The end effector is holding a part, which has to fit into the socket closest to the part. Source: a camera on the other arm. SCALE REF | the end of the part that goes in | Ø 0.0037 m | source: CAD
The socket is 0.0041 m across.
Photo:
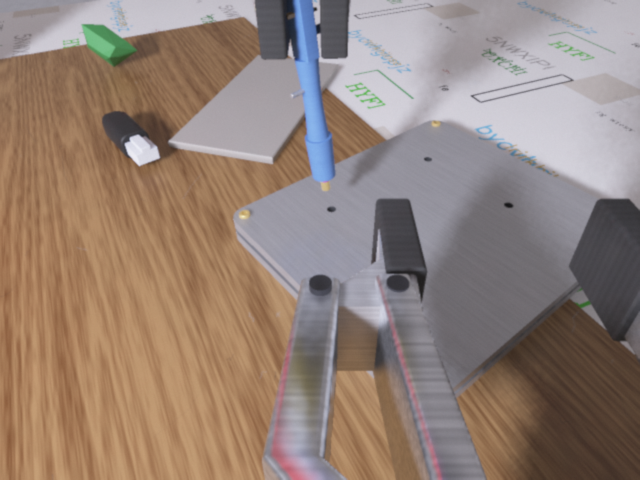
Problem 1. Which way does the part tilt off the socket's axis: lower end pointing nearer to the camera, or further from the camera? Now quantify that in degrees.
0°
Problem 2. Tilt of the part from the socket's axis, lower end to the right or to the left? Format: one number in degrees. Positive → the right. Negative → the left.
+6
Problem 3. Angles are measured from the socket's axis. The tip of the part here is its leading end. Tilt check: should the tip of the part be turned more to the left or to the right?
left
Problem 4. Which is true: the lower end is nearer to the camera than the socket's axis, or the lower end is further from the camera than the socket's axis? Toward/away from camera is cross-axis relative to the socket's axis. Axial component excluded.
nearer
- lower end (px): x=326, y=188
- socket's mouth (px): x=331, y=209
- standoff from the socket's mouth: 13 mm
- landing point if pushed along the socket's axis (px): x=326, y=212
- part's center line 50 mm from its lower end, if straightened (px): x=324, y=70
